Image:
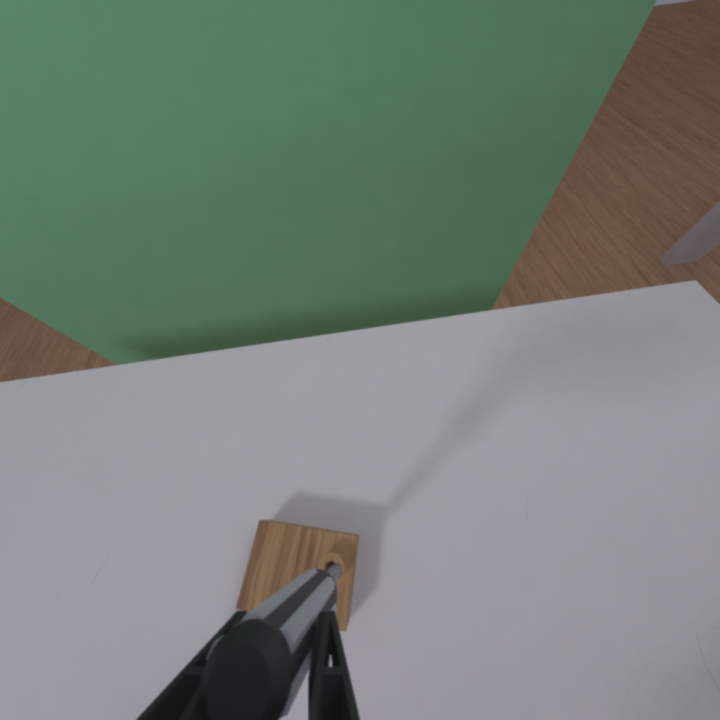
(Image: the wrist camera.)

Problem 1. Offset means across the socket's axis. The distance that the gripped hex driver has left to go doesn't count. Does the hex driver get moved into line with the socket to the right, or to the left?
left

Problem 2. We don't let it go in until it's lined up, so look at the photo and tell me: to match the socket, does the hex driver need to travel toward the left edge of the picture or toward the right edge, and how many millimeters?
Toward the left edge, 5 mm

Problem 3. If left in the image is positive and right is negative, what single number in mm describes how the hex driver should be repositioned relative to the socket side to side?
+5 mm

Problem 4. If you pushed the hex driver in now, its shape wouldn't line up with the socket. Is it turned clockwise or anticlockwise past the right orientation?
It's turned anticlockwise past it.
